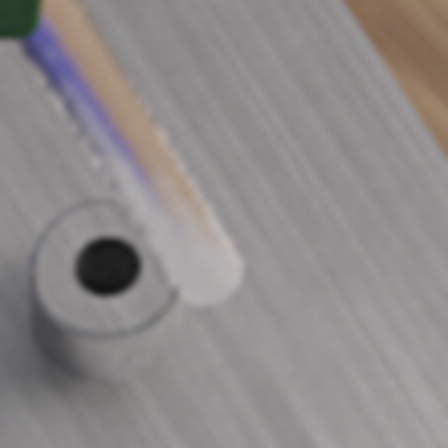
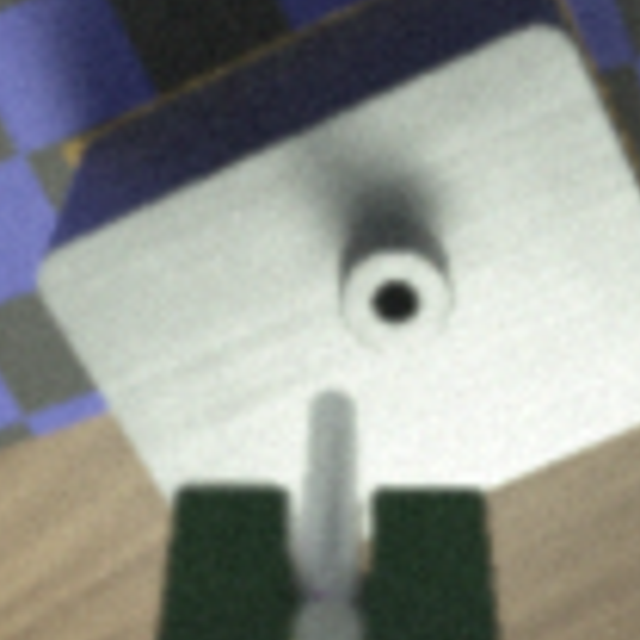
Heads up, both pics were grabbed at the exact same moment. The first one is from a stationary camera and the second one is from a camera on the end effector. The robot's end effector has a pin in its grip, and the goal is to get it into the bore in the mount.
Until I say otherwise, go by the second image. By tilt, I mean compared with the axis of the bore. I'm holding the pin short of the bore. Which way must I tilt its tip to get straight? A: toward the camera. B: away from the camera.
A
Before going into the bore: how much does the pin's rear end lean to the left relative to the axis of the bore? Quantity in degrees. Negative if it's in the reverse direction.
-1
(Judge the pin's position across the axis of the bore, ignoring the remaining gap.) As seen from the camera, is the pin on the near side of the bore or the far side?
far
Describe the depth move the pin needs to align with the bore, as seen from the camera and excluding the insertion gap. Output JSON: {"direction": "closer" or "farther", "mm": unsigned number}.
{"direction": "closer", "mm": 7.1}
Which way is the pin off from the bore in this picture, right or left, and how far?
Left, 6.9 mm
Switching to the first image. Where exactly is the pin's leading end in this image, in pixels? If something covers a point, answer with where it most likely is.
(210,277)
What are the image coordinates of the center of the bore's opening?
(107,266)
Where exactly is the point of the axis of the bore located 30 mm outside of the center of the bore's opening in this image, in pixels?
(115,75)
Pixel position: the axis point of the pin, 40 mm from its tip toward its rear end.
(55,32)
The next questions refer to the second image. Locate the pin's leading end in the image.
(332,410)
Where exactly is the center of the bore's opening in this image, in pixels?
(395,302)
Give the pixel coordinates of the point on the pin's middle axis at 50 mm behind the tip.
(330,543)
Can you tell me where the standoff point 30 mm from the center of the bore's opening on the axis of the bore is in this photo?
(404,445)
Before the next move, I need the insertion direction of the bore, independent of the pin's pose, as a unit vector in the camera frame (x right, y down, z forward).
[0.06, -0.44, 0.90]
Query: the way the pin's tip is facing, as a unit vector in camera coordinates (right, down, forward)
[0.06, -0.15, 0.99]
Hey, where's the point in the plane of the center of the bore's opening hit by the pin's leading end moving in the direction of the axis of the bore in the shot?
(333,363)
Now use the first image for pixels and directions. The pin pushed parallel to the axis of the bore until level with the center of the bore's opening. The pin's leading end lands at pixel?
(204,336)
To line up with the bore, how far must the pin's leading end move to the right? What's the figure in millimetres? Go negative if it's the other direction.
-8.1
